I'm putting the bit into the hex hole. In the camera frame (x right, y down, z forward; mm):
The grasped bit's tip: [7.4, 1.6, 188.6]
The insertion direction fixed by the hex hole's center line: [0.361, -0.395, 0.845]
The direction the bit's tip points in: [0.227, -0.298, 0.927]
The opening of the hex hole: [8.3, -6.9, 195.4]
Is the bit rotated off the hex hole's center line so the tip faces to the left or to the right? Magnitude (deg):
8° left
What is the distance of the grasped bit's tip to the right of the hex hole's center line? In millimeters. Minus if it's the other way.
2.7
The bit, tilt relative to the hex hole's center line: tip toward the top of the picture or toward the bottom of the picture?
Down
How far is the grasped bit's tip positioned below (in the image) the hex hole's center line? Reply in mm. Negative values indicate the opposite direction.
4.8
